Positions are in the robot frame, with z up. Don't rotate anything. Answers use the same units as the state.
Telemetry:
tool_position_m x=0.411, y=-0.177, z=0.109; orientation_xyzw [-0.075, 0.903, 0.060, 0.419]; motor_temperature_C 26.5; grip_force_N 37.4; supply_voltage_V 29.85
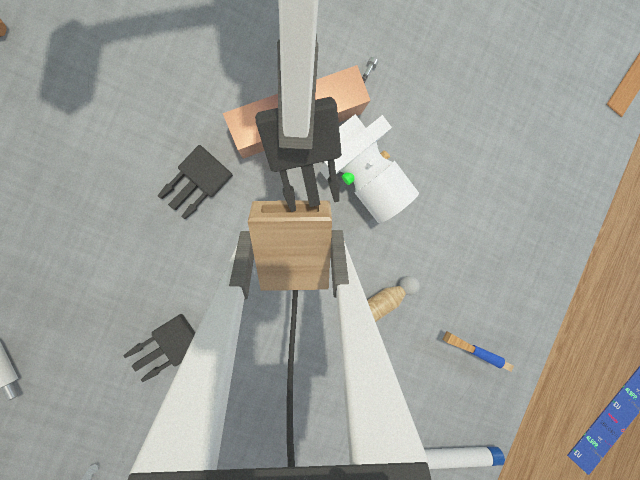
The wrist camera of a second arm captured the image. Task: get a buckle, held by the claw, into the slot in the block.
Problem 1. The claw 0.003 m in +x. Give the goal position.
x=0.414, y=-0.177, z=0.109
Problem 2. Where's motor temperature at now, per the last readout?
26.5 C
